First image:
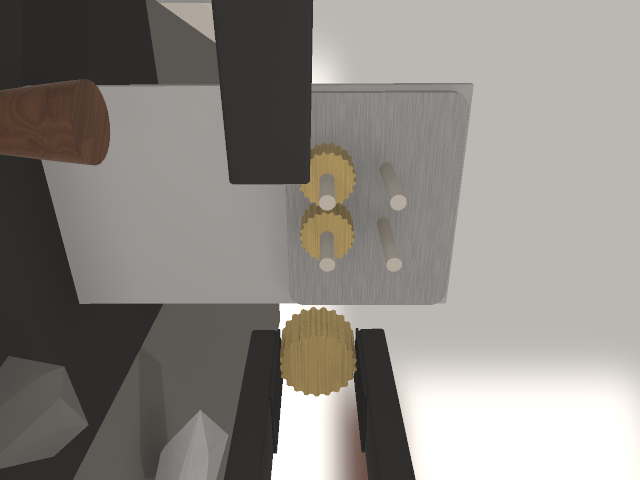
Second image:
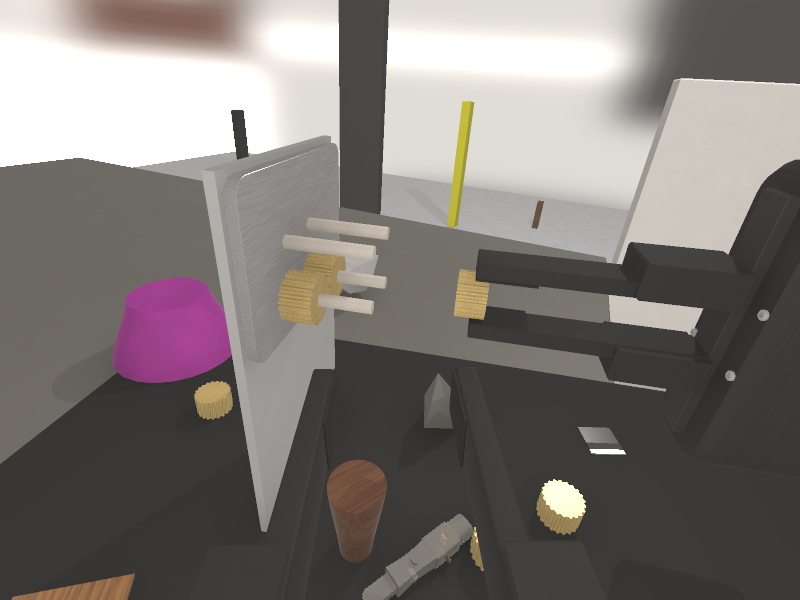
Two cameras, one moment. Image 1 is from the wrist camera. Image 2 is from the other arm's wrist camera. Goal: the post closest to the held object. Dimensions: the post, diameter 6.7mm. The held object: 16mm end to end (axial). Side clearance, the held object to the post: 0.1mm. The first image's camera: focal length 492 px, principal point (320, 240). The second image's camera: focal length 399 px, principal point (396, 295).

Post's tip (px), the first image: (327, 264)
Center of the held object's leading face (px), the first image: (317, 336)
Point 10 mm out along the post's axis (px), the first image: (327, 276)
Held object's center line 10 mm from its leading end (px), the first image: (317, 354)
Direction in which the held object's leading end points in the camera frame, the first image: [-0.01, -0.44, 0.90]
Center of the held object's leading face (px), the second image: (456, 292)
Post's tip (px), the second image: (385, 282)
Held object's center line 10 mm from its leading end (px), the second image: (474, 294)
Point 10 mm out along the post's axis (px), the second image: (403, 285)
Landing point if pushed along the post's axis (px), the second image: (388, 282)
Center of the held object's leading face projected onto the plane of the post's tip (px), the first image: (318, 281)
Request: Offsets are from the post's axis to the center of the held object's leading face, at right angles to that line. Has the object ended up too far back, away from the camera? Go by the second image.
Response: Yes
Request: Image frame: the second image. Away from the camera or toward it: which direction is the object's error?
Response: Away from the camera.
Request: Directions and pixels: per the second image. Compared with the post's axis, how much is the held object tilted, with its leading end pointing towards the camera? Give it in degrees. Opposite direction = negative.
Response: -0.7
